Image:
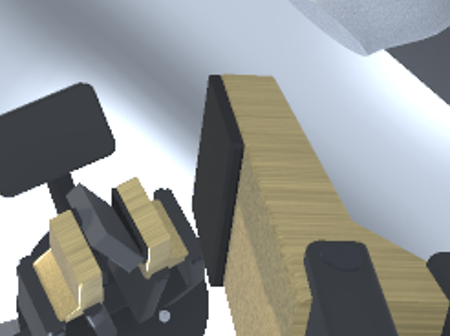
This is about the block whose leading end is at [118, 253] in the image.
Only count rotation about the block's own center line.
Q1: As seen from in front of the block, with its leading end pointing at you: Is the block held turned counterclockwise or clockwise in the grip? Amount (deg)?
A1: counterclockwise, 25 degrees

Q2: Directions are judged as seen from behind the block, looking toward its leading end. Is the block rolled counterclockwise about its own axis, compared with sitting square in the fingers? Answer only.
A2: no

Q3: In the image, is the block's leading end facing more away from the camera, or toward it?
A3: toward

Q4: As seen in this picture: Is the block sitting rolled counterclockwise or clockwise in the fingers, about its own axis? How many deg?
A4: counterclockwise, 25 degrees

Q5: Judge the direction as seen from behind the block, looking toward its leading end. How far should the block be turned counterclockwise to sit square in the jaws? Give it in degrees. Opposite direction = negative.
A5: 25
